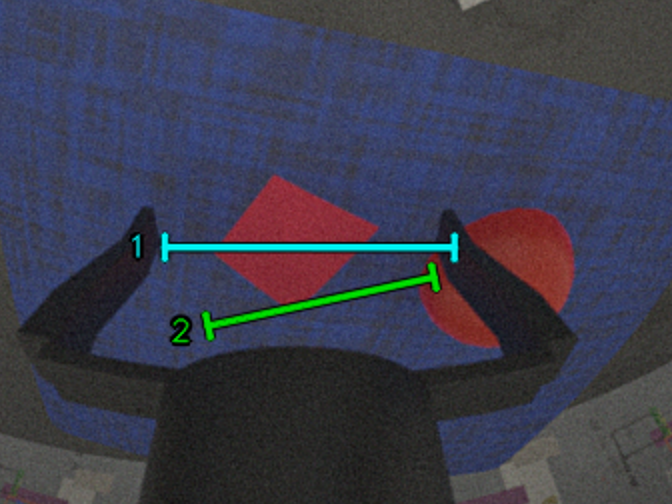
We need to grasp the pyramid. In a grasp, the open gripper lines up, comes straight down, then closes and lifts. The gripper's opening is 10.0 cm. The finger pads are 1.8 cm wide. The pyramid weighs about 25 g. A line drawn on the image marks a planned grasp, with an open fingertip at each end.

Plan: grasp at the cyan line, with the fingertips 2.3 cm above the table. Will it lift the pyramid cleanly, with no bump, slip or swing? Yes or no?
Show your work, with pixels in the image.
Open fingertips: [164, 247] and [454, 247]
Way in: clear.
The fingers overlap it by 0.7 cm from their tips.
They meet a corner or a slope.
That's too steep for friction to hold.
Answer: No
